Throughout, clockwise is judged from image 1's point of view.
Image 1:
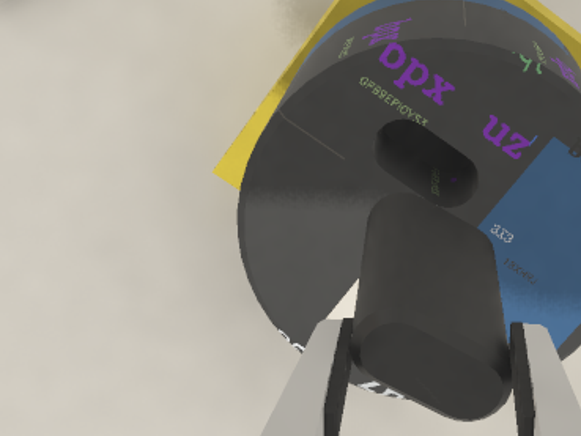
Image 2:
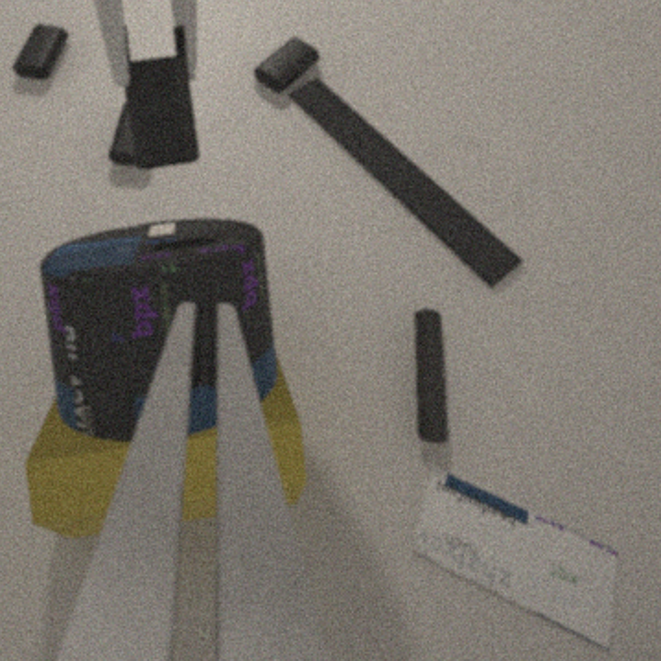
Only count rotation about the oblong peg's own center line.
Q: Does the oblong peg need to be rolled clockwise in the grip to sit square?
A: No
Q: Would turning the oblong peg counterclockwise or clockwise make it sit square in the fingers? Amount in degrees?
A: Counterclockwise, 30 degrees
